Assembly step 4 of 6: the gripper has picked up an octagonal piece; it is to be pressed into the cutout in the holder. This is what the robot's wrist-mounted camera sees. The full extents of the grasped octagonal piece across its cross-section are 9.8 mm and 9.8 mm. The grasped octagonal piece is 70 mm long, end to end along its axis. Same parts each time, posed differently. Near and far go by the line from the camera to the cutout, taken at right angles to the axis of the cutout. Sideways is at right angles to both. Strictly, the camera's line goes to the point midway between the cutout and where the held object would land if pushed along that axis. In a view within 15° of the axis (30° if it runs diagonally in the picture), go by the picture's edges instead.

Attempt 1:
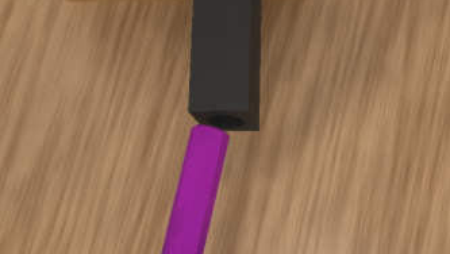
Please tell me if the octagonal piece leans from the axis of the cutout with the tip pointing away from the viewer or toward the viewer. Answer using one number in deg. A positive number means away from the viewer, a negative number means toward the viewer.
-5
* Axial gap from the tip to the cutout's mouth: 3.5 mm

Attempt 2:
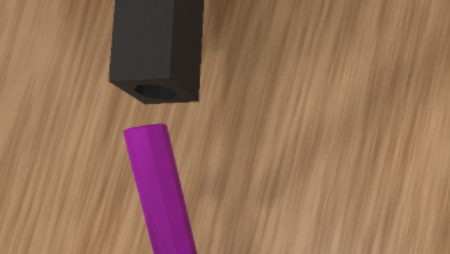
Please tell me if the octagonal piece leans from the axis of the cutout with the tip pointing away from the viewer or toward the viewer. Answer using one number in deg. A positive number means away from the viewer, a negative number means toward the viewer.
-12
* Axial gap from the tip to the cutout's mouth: 10.2 mm

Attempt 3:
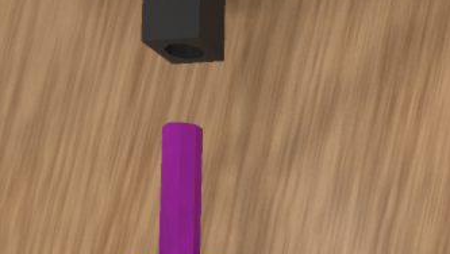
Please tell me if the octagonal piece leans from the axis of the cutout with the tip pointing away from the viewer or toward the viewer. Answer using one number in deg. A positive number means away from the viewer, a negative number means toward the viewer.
0
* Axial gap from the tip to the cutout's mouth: 21.3 mm

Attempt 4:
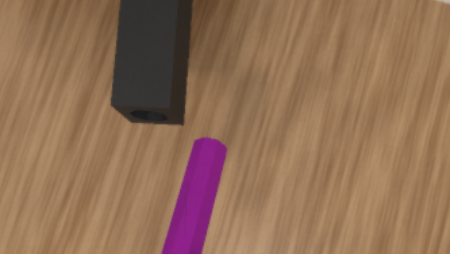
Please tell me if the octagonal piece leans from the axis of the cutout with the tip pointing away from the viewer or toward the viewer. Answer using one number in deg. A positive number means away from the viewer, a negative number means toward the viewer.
19
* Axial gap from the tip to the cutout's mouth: 7.7 mm

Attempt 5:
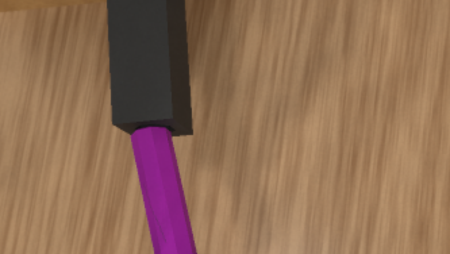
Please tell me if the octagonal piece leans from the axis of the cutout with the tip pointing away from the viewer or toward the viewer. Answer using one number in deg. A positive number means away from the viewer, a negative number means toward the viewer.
5
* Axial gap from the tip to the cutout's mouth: 1.1 mm

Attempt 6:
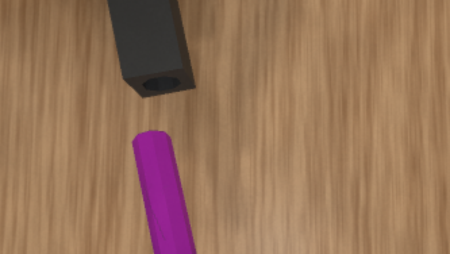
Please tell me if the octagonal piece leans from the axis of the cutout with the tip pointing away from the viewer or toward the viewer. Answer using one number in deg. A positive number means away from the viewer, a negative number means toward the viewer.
11
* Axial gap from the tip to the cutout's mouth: 14.9 mm

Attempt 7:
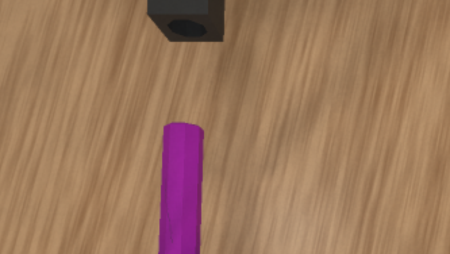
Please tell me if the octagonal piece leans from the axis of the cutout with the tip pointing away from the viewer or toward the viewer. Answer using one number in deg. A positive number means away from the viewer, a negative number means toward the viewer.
0
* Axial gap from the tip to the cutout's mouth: 28.5 mm
